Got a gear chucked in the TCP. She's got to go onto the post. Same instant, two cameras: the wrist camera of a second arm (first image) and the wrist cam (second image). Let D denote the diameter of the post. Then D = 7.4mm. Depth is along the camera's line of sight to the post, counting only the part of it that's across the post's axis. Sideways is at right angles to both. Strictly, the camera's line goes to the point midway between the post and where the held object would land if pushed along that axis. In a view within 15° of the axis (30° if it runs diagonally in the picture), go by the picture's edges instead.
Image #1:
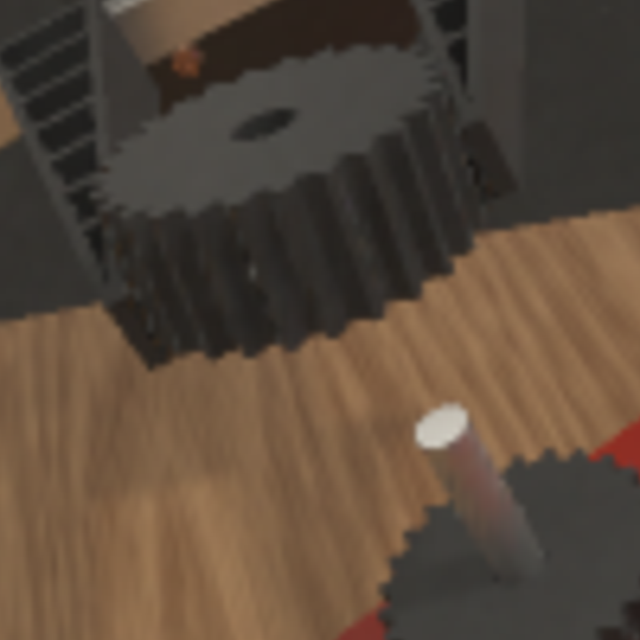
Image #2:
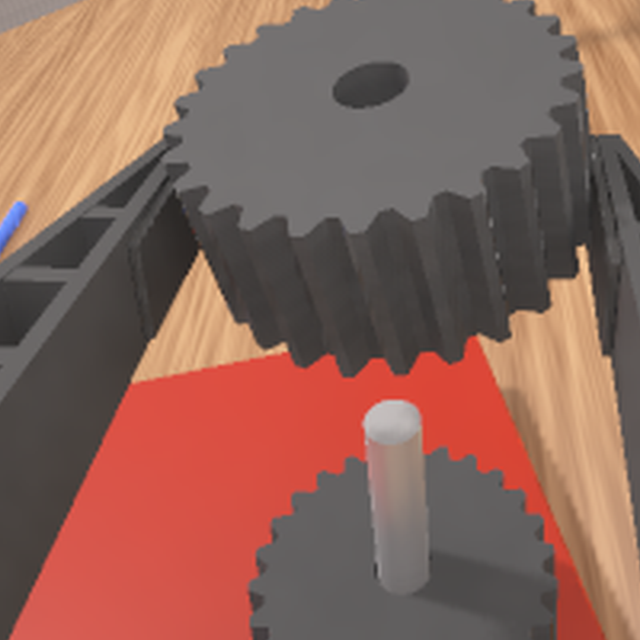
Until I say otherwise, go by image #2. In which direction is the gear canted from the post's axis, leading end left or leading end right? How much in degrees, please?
9° right

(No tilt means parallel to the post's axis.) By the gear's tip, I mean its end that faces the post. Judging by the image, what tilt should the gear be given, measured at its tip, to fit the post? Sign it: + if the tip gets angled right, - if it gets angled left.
-9°

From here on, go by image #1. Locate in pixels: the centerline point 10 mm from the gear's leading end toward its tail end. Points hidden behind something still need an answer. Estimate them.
(288, 188)

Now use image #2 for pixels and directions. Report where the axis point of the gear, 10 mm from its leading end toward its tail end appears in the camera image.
(387, 147)

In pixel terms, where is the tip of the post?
(392, 421)

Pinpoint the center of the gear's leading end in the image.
(405, 216)

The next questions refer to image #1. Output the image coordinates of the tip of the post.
(441, 426)

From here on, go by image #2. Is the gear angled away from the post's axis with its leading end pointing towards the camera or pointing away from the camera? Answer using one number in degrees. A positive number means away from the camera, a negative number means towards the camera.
8

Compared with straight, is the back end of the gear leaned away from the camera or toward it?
Toward the camera

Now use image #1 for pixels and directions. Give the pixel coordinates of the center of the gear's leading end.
(315, 261)

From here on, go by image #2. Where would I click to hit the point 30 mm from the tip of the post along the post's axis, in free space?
(377, 226)

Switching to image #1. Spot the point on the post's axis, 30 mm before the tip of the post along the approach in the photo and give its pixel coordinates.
(344, 255)

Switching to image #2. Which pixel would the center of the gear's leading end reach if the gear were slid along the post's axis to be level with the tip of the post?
(418, 420)

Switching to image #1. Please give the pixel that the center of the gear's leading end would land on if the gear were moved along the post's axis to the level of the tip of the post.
(418, 438)

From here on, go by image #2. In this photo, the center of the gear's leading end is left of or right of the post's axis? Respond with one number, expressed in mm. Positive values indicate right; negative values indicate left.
3.3

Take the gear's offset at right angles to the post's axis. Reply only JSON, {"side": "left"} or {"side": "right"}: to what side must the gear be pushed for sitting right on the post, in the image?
{"side": "left"}

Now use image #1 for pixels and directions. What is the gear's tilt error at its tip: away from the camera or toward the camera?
The tip is off by 8° toward the camera.

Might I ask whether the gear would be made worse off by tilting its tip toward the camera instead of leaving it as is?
Yes
